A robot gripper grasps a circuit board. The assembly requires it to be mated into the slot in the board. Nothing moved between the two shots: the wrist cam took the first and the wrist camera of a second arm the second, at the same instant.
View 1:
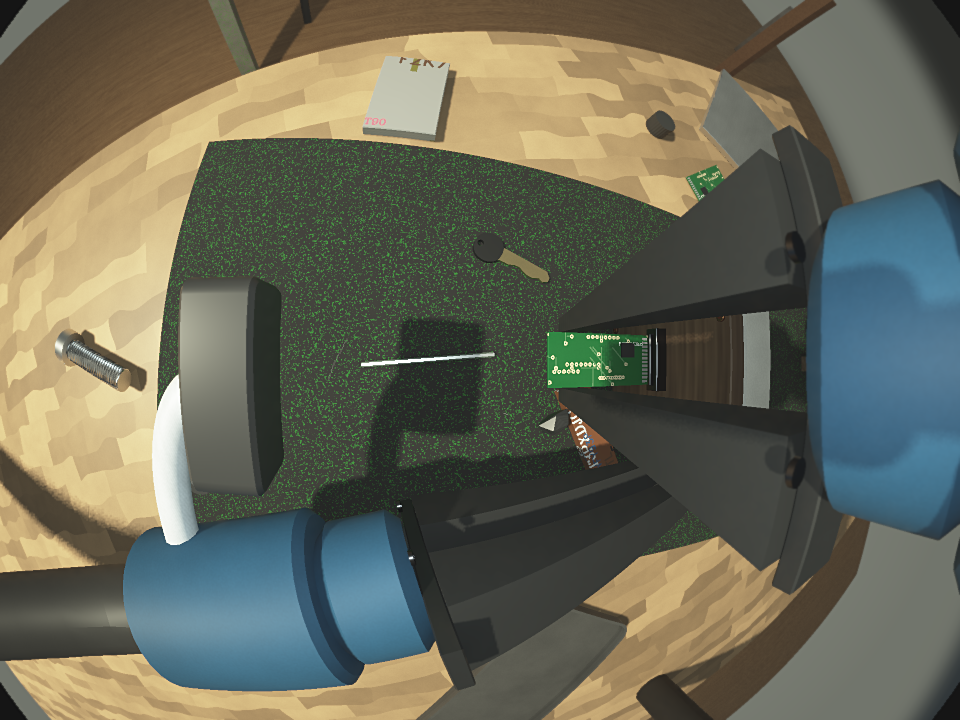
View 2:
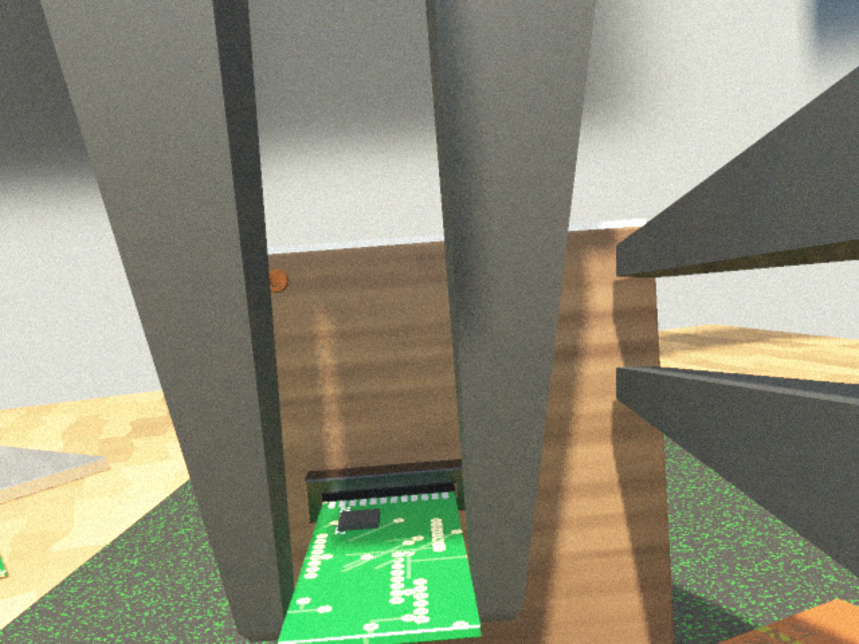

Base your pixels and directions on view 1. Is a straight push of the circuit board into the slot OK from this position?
Yes. It's lined up and straight, so guide it straight in.
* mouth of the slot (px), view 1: (651,359)
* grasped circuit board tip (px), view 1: (646,359)
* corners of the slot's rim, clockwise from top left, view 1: (649,334), (652,334), (652,384), (649,384)
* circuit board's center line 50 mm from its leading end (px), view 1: (564,359)
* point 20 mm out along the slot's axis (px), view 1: (621,359)
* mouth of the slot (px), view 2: (388,495)
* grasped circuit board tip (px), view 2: (388,500)
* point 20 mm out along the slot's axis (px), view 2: (386,529)
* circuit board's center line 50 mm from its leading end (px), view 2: (381,611)
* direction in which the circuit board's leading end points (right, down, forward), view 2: [-0.03, -0.09, 1.00]
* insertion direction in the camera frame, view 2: [-0.03, -0.09, 1.00]
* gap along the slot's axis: 3 mm
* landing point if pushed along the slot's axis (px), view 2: (389,495)
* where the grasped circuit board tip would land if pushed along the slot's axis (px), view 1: (651,359)
